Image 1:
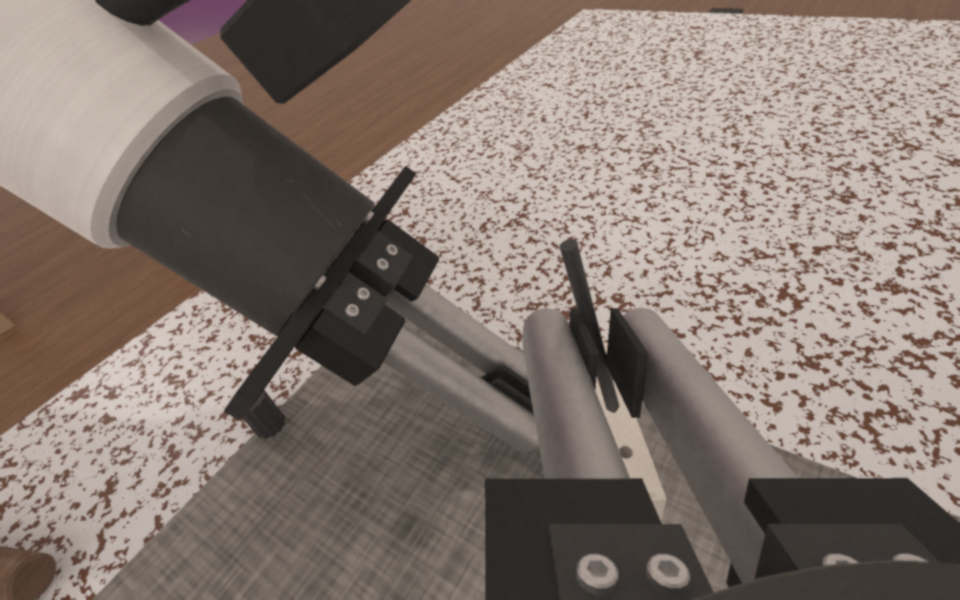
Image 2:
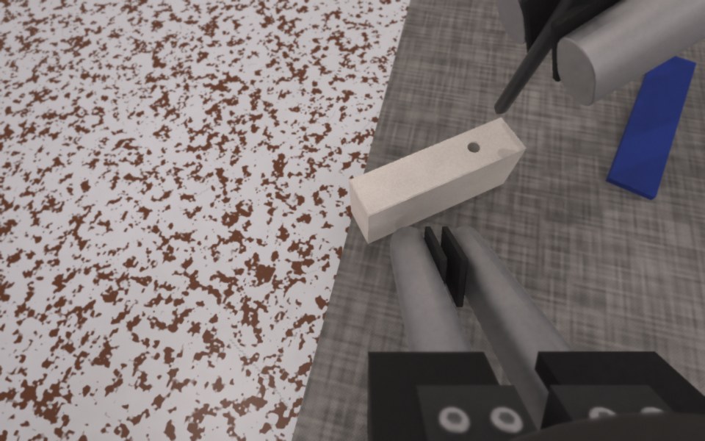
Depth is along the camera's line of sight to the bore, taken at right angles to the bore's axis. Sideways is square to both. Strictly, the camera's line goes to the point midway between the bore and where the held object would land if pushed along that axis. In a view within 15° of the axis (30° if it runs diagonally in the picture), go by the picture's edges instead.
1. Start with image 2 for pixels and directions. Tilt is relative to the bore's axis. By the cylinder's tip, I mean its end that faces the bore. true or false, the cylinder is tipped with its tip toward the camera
false
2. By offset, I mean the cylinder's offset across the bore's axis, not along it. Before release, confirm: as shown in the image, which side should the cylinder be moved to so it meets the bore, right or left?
Left
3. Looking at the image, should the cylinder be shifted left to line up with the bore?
Yes
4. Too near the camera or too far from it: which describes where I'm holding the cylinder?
Too near the camera.
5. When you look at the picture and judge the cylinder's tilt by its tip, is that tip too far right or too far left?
The tip is too far left.
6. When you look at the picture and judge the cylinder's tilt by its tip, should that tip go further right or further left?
The tip should go further right.
